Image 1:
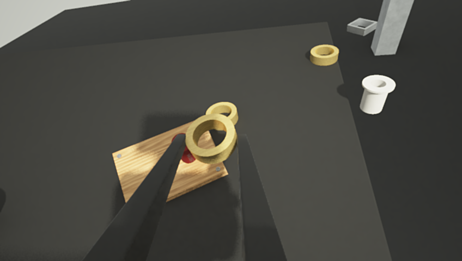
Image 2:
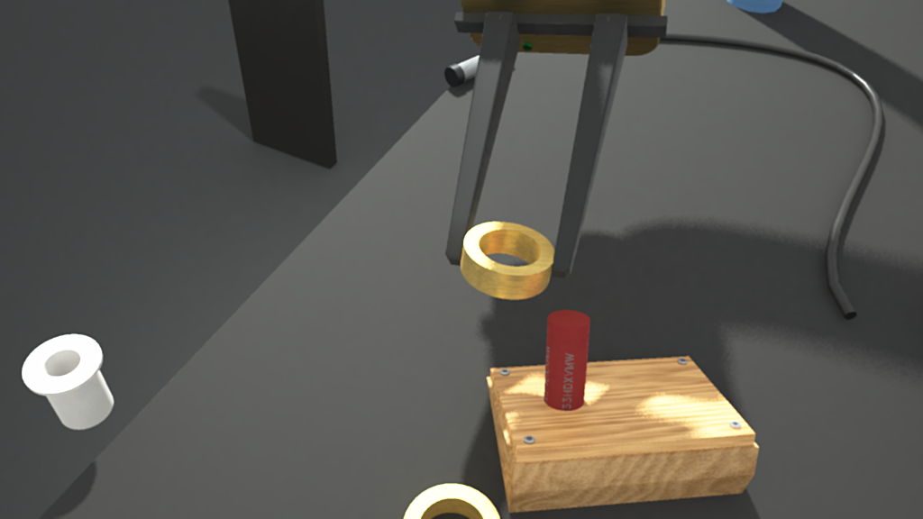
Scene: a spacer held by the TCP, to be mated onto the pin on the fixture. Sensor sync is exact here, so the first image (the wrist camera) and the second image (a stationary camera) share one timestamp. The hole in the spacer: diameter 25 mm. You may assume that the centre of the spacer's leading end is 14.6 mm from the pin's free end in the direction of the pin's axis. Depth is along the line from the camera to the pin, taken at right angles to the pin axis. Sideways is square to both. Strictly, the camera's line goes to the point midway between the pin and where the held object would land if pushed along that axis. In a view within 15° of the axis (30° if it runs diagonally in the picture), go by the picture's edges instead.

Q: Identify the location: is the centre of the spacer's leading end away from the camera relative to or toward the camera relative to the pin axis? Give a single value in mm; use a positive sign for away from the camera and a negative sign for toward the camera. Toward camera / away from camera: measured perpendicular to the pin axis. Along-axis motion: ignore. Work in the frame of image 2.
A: 10.3

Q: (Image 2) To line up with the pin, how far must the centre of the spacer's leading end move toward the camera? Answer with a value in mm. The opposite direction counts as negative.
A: 10.3

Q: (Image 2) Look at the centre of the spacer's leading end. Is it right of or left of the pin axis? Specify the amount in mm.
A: left, 25.9 mm

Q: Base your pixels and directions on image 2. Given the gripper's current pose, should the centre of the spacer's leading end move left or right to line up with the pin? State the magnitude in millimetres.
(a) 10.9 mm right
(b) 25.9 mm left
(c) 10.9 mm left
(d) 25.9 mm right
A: d

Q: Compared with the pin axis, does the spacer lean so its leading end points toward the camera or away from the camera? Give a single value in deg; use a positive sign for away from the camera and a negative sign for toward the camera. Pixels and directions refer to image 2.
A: 14

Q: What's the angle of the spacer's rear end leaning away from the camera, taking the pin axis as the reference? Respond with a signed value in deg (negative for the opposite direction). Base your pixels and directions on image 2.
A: -14

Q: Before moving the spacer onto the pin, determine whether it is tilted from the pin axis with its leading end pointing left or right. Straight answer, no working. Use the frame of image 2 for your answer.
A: left

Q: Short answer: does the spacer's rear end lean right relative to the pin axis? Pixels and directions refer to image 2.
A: yes
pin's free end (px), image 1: x=181, y=142
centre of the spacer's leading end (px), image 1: x=213, y=142
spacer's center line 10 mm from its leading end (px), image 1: x=210, y=135
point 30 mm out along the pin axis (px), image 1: x=173, y=127
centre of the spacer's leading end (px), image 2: x=504, y=271
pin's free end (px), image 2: x=568, y=318
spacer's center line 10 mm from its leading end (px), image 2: x=508, y=251
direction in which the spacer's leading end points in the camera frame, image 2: [-0.13, 0.80, 0.58]
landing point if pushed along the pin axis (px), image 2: x=504, y=304
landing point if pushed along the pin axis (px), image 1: x=215, y=148

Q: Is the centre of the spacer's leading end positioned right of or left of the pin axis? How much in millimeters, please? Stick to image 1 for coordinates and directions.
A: right, 23.1 mm

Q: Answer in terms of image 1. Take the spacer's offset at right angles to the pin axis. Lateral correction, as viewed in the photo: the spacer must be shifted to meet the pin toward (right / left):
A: Left
